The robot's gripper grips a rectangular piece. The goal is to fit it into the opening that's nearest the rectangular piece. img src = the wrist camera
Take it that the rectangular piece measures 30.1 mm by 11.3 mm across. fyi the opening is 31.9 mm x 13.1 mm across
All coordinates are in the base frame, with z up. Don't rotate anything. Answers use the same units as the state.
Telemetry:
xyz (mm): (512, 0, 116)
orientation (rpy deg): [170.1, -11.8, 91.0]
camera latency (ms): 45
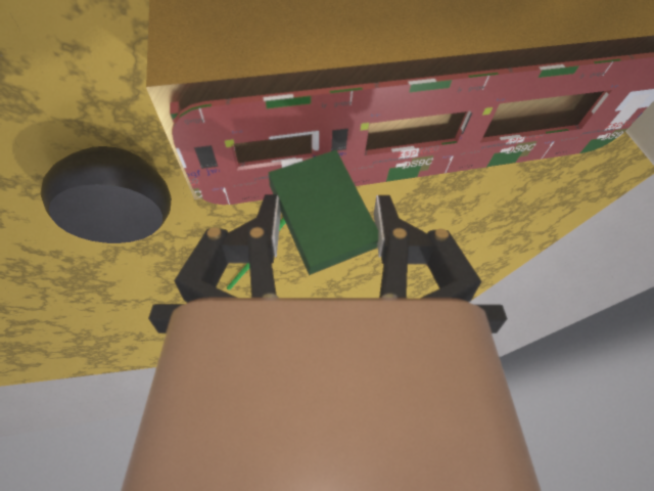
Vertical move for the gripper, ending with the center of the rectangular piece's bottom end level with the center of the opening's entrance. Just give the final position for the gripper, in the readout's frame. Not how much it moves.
(512, 0, 110)
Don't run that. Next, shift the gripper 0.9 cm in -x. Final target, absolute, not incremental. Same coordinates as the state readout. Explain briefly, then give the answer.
Now at (512, 0, 116)
Move by (-9, 0, 0)
x: 512 - 9 = 503
y: 0 + 0 = 0
z: 116 + 0 = 116
Answer: (503, 0, 116)
